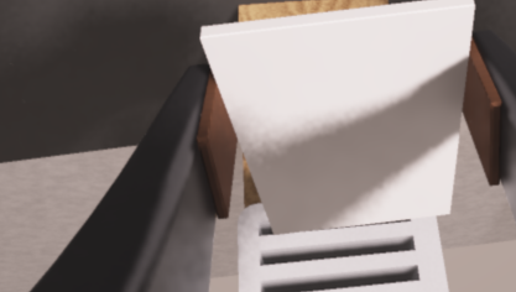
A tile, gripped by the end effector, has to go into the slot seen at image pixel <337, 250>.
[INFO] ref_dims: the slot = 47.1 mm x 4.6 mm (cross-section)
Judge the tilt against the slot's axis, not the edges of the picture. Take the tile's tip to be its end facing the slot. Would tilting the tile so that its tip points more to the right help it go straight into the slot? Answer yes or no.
no
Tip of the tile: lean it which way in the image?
Left
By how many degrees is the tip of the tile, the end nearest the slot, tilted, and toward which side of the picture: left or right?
5.0° to the right
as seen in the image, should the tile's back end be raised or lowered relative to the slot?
it should be lowered.
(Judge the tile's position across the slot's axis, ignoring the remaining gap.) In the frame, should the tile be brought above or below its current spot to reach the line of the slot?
Above
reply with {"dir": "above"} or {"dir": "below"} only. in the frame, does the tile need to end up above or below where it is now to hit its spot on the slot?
{"dir": "above"}
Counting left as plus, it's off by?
-5.8 mm
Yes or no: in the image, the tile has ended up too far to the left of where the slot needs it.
No
